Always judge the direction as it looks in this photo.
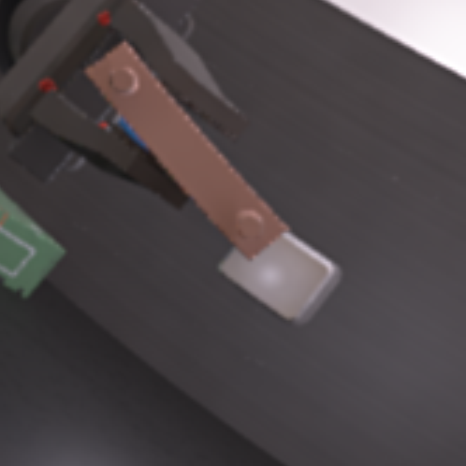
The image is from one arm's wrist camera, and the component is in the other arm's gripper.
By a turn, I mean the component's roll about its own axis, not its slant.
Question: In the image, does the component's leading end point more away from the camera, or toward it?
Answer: Toward

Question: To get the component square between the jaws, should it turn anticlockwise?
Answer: Yes
